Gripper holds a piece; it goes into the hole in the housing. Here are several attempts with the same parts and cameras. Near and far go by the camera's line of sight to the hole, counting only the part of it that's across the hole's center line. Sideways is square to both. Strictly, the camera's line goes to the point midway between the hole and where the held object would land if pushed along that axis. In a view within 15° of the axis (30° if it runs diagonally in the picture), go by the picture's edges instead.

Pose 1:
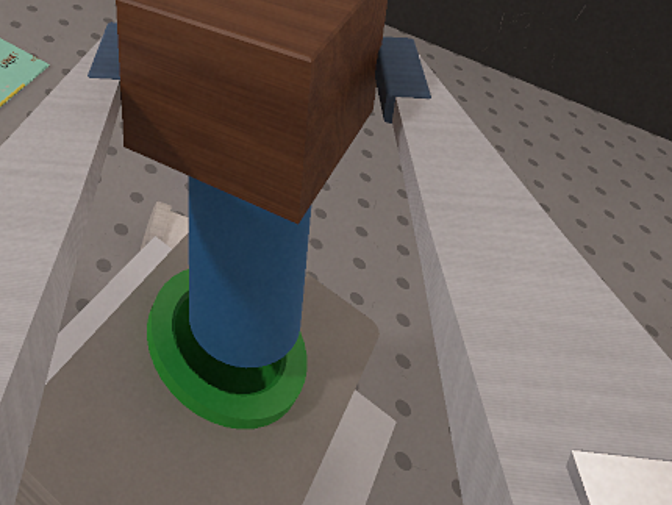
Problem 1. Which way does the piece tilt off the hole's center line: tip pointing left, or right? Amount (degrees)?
Right, 16°
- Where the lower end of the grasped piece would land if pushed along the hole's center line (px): (239, 331)
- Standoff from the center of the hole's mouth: 4 mm

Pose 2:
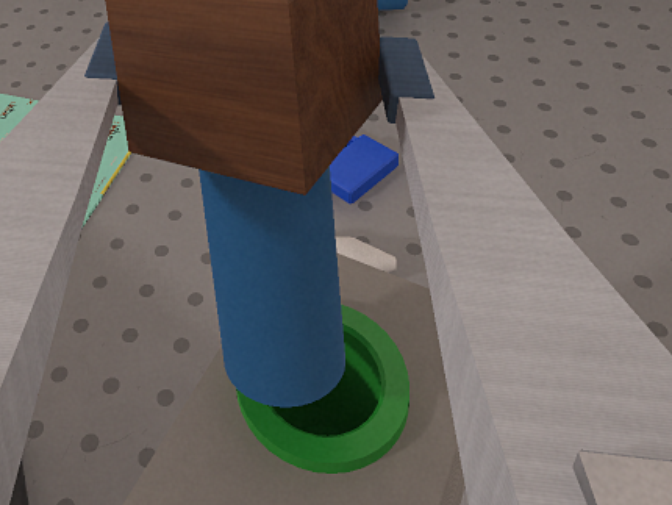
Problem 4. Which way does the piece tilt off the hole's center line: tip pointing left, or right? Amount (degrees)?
Right, 2°
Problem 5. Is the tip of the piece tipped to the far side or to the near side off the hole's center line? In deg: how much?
Near side, 12°
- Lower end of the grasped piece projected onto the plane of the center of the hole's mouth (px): (286, 390)
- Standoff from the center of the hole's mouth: 9 mm

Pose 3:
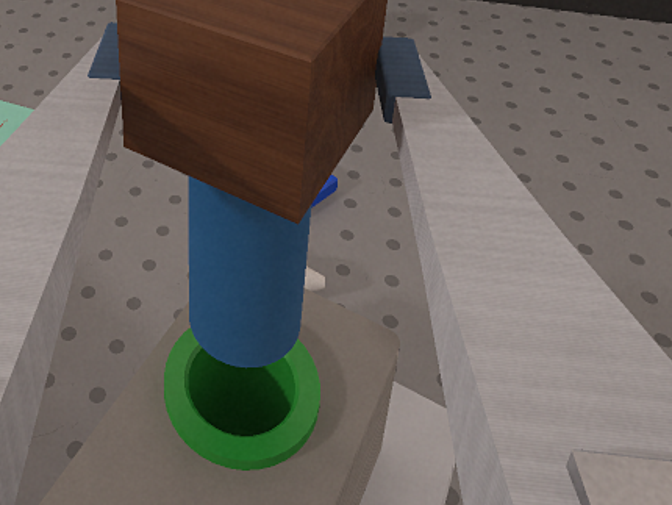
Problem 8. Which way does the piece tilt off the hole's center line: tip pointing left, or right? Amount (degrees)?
0°
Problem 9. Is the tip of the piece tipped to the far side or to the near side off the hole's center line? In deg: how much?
0°
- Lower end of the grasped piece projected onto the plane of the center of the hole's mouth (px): (241, 378)
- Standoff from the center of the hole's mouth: 21 mm

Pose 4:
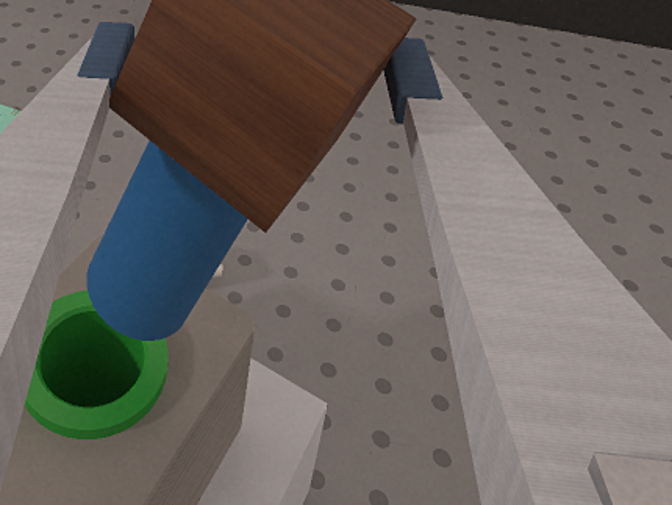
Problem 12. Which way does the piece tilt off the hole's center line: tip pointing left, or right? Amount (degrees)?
Left, 18°
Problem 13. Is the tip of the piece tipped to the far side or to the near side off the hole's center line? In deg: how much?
Far side, 5°
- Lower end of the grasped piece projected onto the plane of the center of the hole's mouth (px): (134, 359)
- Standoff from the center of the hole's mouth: 25 mm

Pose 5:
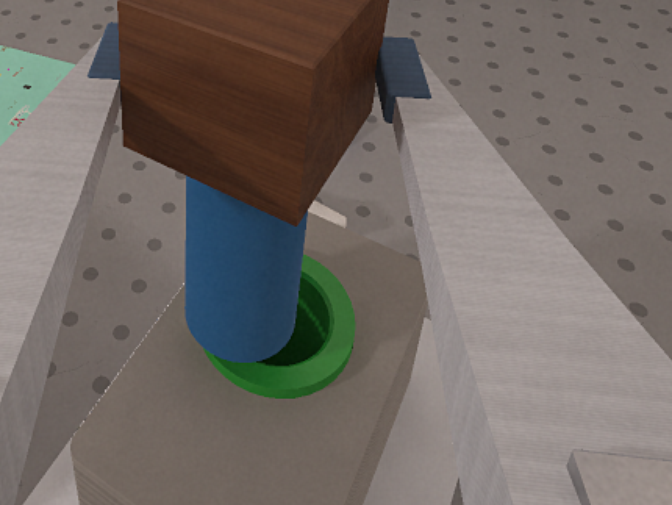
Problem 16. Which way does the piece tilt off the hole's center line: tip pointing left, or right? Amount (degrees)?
Left, 1°
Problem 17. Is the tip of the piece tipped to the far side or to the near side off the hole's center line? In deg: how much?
Near side, 2°
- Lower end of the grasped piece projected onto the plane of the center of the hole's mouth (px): (239, 328)
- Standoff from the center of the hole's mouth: 5 mm

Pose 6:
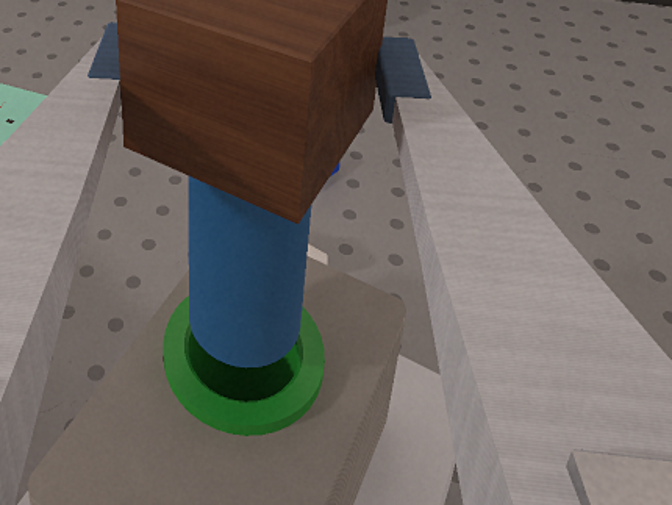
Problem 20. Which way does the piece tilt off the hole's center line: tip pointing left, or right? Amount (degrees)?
0°
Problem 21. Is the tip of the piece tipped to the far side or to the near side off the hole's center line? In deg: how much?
0°
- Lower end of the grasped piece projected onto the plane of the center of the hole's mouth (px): (243, 345)
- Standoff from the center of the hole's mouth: 9 mm
